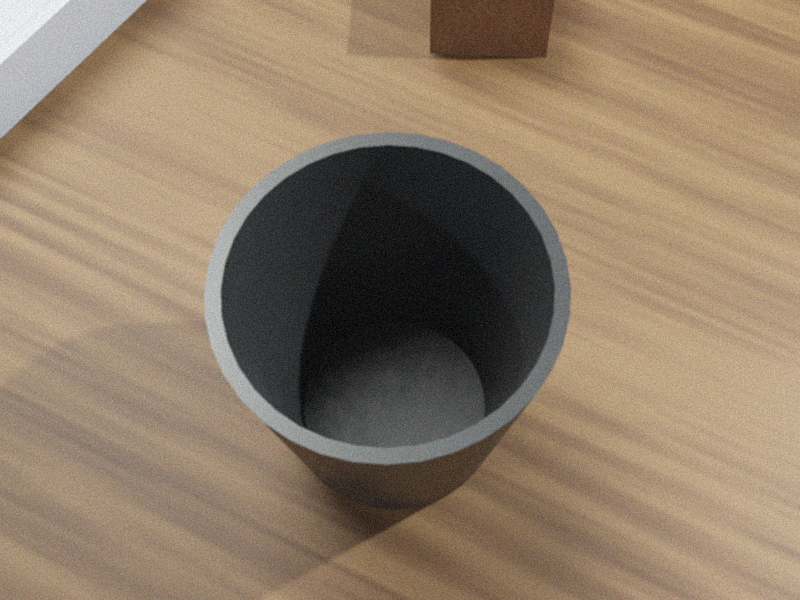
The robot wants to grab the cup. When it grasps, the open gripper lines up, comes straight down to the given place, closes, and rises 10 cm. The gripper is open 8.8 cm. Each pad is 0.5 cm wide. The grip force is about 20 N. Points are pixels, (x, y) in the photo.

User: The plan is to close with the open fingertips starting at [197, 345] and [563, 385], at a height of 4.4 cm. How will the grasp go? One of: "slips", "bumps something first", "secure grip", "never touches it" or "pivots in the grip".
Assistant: secure grip
